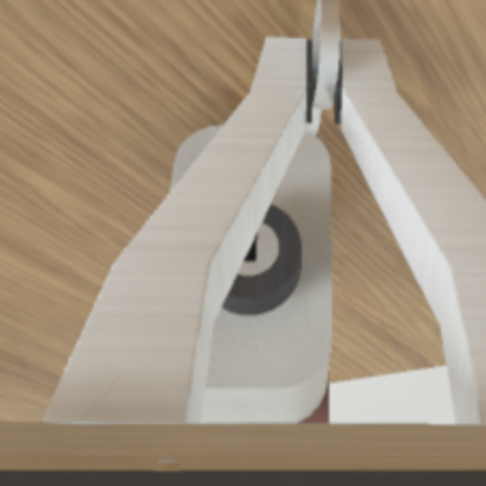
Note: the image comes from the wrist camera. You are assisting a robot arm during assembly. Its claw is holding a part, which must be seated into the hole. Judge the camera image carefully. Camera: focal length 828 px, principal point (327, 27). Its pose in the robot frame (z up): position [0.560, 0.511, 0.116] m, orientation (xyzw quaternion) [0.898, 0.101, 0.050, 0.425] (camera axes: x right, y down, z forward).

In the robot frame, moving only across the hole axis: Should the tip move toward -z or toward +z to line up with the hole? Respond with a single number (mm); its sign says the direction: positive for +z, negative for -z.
28.0
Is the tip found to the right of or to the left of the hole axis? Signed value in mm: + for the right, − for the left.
13.8
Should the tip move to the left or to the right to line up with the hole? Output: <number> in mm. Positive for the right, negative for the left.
-13.8
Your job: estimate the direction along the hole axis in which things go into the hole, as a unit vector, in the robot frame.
[0.19, -0.98, 0.00]
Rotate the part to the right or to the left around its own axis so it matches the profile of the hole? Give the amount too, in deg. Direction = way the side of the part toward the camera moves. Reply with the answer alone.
0.0°
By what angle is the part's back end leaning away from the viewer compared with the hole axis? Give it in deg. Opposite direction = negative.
-1.2
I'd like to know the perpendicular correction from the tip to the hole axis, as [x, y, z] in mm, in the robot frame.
[-12.3, -2.4, 28.0]
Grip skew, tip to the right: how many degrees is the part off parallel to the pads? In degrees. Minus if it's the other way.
-4.3
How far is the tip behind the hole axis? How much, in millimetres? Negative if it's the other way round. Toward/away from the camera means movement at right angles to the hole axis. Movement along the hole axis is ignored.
27.4
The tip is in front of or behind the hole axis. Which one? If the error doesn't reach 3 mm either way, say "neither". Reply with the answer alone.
Behind
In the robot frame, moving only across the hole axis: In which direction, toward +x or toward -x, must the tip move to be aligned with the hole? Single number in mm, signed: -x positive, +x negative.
12.3
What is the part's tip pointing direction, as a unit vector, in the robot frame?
[0.12, -0.99, -0.02]
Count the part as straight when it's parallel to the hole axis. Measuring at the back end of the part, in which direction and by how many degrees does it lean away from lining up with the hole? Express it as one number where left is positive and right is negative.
-4.3°
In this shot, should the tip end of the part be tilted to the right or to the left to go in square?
It should be tilted to the right.
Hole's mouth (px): (249, 247)
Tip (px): (310, 131)
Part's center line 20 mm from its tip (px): (319, 82)
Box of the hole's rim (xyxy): [241, 232, 257, 262]
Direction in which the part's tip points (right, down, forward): [-0.11, 0.62, 0.78]
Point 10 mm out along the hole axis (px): (247, 226)
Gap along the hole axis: 1.5 mm
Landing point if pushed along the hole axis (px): (310, 134)
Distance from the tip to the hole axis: 30.6 mm
